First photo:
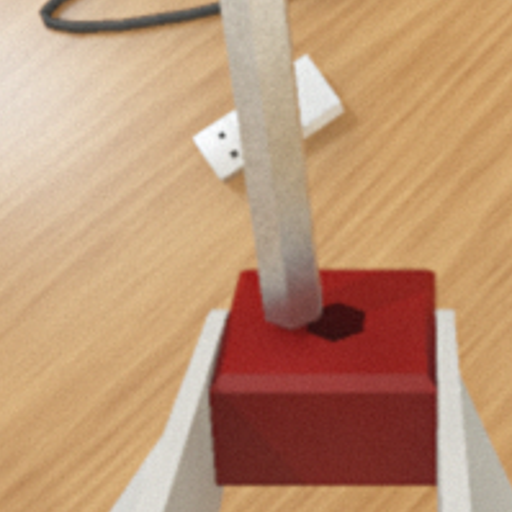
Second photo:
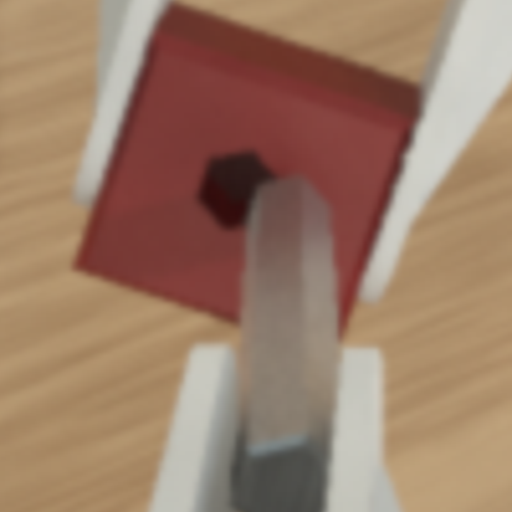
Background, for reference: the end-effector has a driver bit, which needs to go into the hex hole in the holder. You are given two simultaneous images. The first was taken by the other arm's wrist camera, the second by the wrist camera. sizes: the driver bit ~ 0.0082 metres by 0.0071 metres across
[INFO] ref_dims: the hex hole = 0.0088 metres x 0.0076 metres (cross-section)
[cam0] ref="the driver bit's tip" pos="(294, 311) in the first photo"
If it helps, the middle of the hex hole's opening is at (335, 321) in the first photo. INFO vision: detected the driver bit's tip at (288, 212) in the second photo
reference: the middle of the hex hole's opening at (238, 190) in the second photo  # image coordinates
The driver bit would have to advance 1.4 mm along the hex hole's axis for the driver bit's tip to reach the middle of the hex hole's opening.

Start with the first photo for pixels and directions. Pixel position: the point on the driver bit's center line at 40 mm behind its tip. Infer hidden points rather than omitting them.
(258, 33)
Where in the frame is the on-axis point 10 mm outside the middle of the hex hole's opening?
(333, 255)
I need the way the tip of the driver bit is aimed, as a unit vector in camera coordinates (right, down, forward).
[0.06, 0.91, 0.42]
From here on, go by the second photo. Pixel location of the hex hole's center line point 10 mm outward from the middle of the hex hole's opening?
(228, 221)
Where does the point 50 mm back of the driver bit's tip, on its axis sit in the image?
(288, 385)
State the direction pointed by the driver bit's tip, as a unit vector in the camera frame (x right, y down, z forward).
[-0.05, -0.10, 0.99]
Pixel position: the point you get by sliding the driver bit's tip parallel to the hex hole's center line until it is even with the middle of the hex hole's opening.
(289, 208)
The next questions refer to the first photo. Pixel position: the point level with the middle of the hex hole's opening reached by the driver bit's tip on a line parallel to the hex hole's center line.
(295, 321)
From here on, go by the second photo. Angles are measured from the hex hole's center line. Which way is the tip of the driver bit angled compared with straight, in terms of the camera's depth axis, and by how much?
Away from the camera, 3.3°
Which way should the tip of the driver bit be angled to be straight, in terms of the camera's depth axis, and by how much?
Toward the camera, 3.3°
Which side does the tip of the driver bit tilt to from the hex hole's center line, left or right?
Left
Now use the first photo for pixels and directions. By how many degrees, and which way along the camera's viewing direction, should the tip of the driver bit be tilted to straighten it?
3.0° toward the camera
